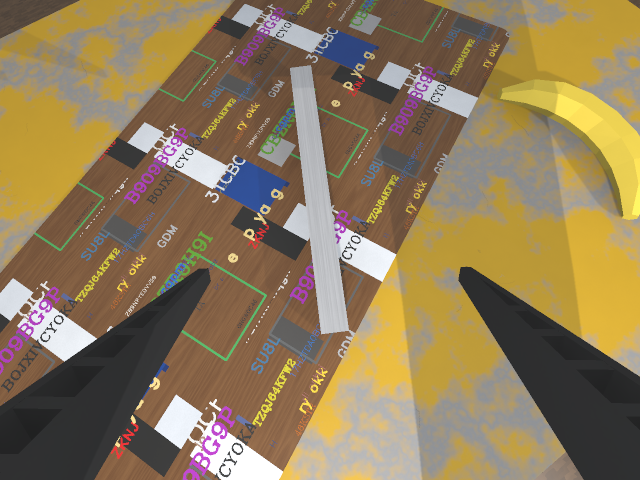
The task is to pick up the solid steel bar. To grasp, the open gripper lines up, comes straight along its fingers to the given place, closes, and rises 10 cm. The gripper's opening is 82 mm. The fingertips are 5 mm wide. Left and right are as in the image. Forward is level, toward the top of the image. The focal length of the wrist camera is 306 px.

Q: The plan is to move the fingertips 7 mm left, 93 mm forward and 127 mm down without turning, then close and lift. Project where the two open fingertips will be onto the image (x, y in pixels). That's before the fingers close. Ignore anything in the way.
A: (272, 190) and (373, 188)

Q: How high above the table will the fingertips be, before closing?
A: 13 mm

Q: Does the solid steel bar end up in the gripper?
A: Yes.

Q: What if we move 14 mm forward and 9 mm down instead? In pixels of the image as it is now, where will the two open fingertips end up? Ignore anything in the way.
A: (222, 243) and (444, 241)

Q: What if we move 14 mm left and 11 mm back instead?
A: (162, 309) and (417, 309)

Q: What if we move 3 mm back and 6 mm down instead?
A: (215, 287) and (453, 286)

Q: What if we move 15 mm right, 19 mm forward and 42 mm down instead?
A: (277, 251) and (450, 249)
